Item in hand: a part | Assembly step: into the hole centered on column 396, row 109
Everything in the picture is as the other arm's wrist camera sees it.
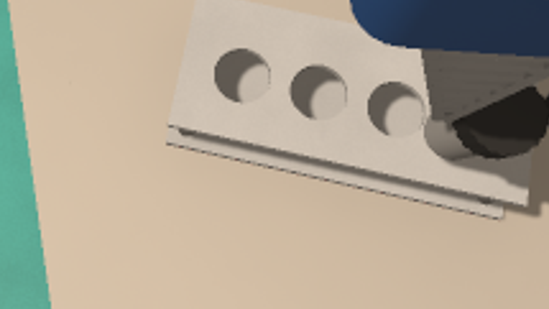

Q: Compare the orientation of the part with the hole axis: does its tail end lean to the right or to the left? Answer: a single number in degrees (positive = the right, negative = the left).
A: -2

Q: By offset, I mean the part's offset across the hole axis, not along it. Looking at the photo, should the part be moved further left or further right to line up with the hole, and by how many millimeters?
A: Further left, 11.0 mm

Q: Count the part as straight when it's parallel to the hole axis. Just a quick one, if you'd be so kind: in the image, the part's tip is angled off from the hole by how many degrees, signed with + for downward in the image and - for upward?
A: -10°

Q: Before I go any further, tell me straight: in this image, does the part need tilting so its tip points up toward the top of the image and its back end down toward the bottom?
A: No

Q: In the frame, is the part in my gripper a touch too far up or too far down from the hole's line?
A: down

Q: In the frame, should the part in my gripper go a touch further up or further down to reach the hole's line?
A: up

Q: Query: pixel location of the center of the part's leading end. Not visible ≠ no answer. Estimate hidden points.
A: (450, 132)

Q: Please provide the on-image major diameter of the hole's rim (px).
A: 60 px

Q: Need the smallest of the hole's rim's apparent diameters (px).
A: 54 px

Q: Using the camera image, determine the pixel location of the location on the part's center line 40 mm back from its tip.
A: (497, 118)

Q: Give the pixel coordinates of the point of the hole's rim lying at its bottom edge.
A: (399, 137)

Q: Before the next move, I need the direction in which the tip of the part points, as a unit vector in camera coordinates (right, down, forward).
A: [0.04, 0.20, 0.98]

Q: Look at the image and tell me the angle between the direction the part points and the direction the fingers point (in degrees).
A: 11°

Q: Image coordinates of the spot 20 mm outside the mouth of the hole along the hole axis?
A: (414, 89)

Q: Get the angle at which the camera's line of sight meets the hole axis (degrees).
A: 21°

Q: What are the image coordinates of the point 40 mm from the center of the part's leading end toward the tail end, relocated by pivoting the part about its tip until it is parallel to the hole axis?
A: (498, 90)

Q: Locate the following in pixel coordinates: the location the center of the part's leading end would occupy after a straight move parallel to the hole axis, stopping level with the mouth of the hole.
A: (438, 143)
